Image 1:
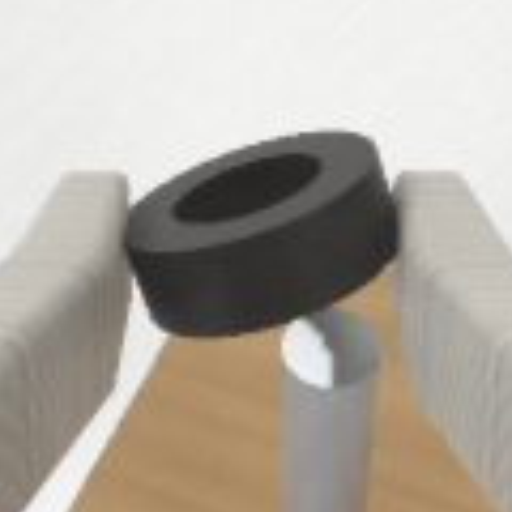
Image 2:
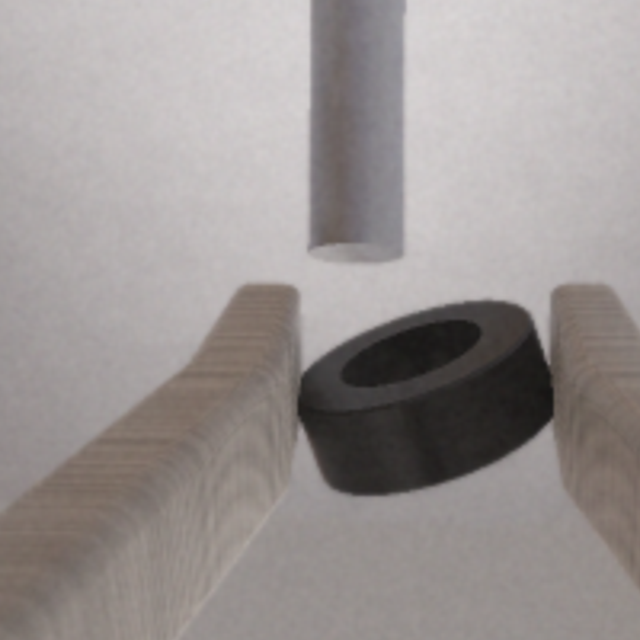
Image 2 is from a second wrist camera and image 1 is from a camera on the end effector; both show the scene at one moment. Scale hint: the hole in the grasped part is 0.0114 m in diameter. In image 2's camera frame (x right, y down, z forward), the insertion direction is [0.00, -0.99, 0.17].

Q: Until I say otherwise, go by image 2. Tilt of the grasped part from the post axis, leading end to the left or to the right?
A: left
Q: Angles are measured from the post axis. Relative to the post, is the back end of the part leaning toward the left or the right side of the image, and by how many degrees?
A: Toward the right side, 19 degrees
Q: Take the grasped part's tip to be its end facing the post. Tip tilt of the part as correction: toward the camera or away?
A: As correction, the tip should be tilted 29° away from the camera.
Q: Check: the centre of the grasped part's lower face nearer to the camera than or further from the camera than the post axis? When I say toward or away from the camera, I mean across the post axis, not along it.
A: further
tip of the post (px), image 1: (331, 347)
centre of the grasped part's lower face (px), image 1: (277, 274)
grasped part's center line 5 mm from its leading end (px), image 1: (255, 213)
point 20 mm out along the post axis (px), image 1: (340, 172)
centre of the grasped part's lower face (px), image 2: (410, 352)
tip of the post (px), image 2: (356, 254)
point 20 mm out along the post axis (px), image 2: (354, 515)
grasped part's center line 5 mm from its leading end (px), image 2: (430, 410)
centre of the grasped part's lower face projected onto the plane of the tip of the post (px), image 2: (410, 257)
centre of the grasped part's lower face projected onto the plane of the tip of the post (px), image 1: (276, 335)
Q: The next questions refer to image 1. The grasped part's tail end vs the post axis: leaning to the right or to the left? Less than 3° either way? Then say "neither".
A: left
